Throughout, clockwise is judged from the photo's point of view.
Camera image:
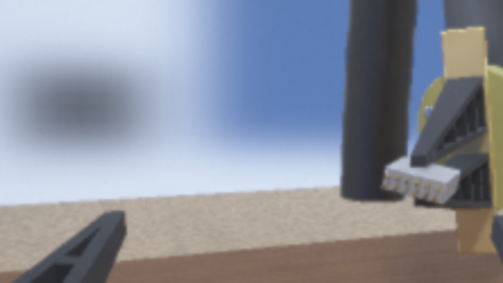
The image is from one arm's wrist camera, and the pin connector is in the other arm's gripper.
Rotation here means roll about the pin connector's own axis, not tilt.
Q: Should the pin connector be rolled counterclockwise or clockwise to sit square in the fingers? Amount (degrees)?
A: 17.3° counterclockwise
